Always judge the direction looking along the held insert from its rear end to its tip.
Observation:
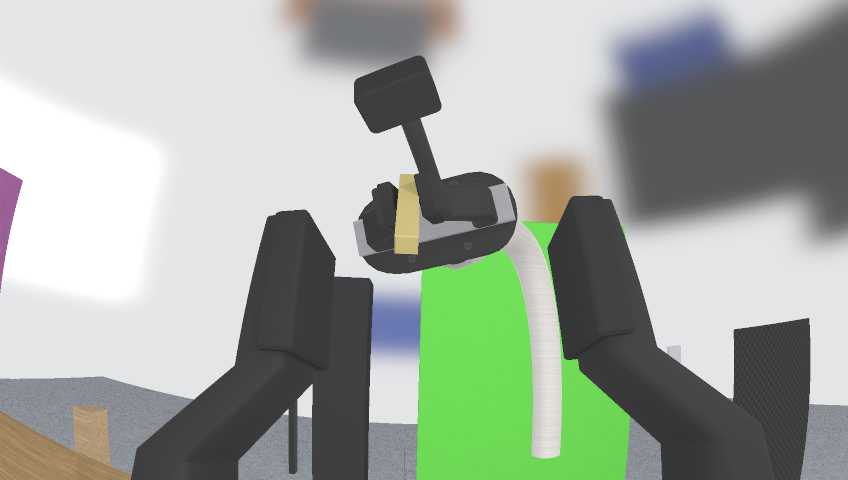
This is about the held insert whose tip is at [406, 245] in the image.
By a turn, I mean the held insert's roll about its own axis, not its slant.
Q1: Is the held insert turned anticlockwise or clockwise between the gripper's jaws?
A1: anticlockwise
